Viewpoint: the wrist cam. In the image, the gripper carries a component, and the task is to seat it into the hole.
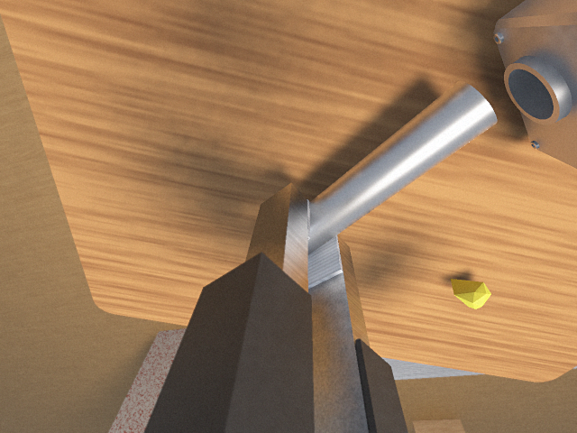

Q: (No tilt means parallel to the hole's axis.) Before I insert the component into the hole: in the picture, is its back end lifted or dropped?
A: Dropped
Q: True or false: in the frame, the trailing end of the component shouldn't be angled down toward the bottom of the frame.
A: True
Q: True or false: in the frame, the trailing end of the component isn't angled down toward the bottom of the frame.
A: False
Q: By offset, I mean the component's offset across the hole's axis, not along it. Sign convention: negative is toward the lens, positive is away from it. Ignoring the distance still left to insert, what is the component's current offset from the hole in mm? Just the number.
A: -3.5
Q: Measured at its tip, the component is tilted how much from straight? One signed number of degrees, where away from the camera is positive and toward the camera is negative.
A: -3.0°
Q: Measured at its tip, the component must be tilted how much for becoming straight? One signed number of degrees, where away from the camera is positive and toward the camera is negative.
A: +3.0°
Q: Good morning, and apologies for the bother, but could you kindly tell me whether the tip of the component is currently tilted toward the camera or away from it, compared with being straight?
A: Toward
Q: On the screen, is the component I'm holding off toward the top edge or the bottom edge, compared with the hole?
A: top
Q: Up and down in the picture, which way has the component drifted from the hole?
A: Up
